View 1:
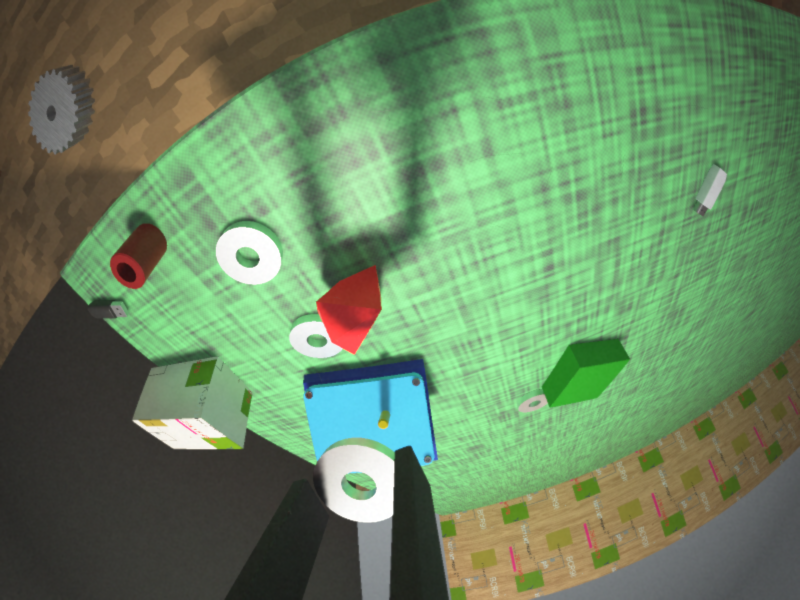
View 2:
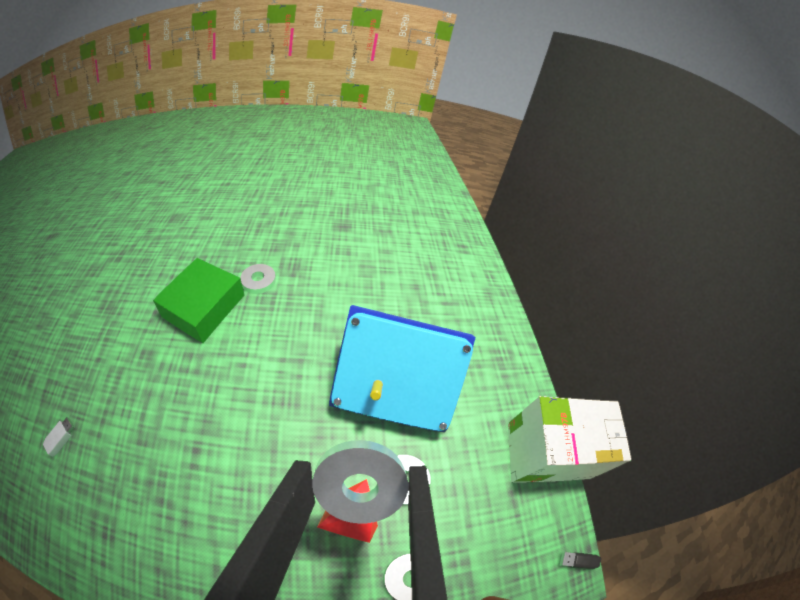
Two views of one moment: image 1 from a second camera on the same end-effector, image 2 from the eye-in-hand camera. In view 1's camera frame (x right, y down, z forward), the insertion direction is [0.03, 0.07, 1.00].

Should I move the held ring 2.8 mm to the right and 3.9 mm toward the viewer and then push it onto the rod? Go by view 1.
No. That move goes the wrong way. Tilt the held ring's back end 3° to the right and 6° toward the viewer, pivoting on its leading end. Move the held ring 2.8 mm to the right and 3.9 mm away from the viewer. Then push it straight on.
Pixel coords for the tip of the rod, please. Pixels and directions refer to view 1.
[382, 424]
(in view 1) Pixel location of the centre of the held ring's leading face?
[362, 477]
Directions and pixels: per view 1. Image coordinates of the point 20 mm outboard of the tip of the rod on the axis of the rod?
[380, 434]
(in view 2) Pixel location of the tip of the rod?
[375, 396]
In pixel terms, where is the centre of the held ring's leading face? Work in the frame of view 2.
[360, 479]
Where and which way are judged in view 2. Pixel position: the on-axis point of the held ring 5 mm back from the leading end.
[360, 485]
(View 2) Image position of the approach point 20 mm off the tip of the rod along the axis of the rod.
[373, 407]
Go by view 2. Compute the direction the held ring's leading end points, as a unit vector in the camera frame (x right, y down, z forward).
[-0.10, -0.02, 1.00]
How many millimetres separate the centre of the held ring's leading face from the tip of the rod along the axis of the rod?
88.3 mm
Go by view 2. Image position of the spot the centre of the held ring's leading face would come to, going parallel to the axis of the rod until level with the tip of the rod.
[375, 402]
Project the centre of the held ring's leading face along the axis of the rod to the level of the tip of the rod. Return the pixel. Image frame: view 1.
[380, 418]
